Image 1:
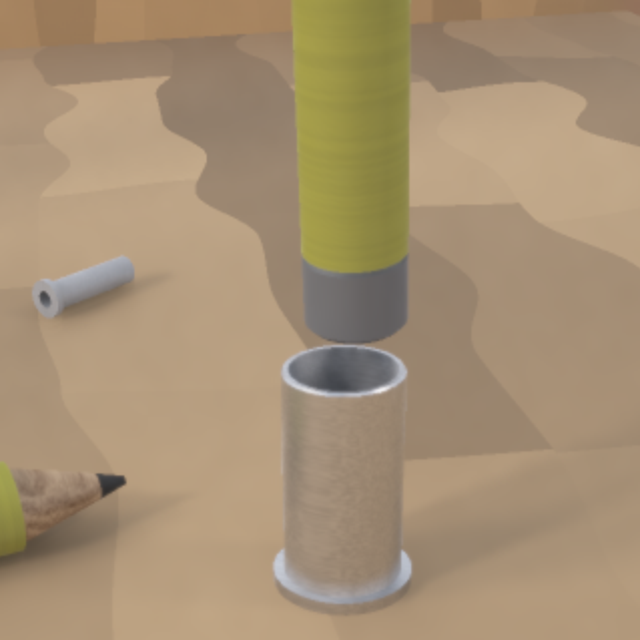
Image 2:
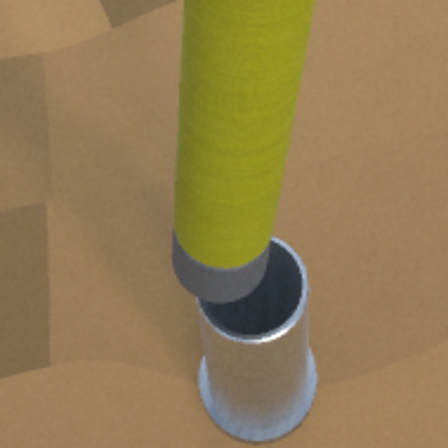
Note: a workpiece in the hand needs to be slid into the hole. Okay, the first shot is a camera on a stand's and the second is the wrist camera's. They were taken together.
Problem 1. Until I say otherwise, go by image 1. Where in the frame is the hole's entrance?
(343, 368)

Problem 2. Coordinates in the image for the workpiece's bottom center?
(355, 321)

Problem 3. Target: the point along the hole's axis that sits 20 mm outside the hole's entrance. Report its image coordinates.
(344, 260)

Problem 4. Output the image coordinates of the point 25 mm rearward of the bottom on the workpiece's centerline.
(353, 190)

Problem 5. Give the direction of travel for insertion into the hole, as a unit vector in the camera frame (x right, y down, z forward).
[0.04, 0.88, 0.47]

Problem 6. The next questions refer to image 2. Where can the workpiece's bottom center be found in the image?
(219, 257)

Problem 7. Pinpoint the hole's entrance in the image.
(252, 283)

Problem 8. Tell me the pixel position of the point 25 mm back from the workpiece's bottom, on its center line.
(227, 186)

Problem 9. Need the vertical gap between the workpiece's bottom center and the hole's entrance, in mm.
6

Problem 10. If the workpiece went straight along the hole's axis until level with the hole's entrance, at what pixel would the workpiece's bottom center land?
(221, 274)

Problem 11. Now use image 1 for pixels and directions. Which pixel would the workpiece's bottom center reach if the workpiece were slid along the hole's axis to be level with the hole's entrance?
(355, 354)

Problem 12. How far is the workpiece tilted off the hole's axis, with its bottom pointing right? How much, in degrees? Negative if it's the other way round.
1

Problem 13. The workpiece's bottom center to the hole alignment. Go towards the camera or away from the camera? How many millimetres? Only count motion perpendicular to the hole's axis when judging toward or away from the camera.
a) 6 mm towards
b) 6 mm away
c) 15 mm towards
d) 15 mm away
a

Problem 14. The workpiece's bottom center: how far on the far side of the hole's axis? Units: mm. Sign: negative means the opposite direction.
6

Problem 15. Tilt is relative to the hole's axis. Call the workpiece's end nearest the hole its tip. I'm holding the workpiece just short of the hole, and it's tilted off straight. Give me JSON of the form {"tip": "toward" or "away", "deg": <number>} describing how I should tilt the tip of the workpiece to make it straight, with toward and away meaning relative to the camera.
{"tip": "toward", "deg": 6}

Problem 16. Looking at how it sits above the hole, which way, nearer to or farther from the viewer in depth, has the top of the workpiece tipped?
Toward the viewer

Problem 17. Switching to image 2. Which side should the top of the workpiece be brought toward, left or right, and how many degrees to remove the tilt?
Left, 6°

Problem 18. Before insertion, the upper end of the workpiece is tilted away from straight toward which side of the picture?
Right
